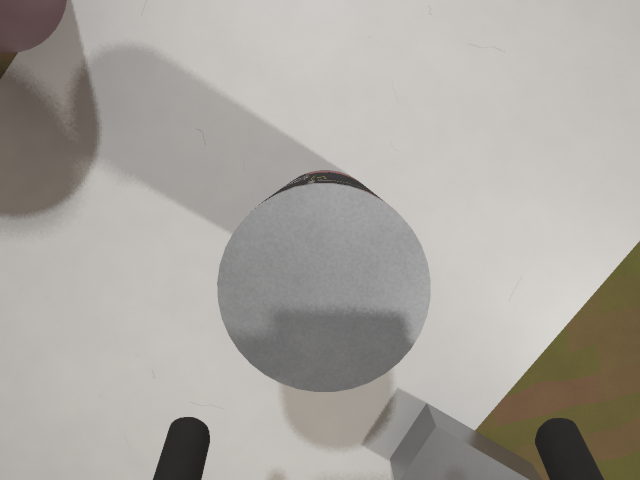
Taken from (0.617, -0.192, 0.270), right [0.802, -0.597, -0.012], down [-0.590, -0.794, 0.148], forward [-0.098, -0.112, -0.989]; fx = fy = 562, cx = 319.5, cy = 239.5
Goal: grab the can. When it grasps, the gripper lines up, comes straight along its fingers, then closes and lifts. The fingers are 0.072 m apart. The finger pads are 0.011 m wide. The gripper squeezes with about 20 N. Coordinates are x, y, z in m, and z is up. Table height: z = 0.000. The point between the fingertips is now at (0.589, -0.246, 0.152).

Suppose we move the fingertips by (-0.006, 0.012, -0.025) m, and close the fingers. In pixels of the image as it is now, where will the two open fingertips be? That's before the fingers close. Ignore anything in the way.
(184, 364) and (456, 364)

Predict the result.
It slips out as the fingers close.

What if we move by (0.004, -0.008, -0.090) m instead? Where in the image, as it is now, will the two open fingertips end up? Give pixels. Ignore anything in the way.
(279, 325) and (467, 326)

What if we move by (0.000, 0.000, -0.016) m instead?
(223, 399) and (510, 400)

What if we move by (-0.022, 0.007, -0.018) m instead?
(140, 423) and (420, 424)

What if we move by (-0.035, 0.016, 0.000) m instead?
(47, 462) and (365, 463)

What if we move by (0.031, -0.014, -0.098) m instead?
(345, 292) and (529, 292)

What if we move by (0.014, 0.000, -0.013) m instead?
(267, 372) and (563, 373)

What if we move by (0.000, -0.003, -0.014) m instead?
(228, 410) and (519, 411)
